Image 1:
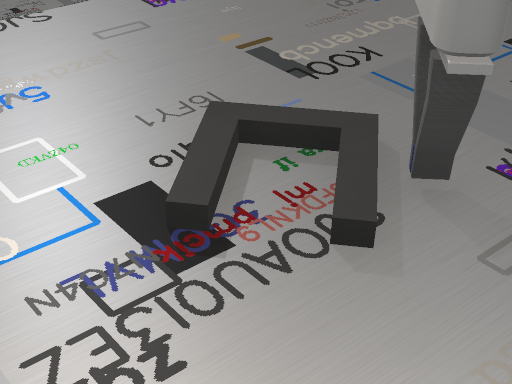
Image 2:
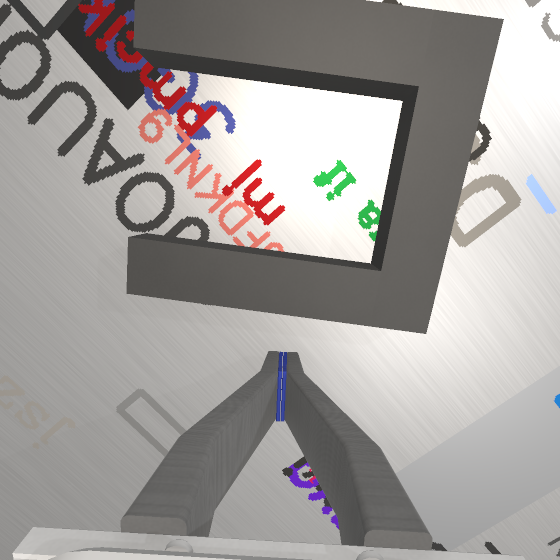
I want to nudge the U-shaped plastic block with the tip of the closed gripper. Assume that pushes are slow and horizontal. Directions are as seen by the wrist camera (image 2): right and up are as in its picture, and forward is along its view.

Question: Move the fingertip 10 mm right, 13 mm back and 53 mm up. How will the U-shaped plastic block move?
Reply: It slides along with almost no turn.

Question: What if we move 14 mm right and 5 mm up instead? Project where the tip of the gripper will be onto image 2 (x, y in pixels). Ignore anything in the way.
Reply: [314, 362]

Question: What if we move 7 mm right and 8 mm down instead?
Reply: [298, 393]
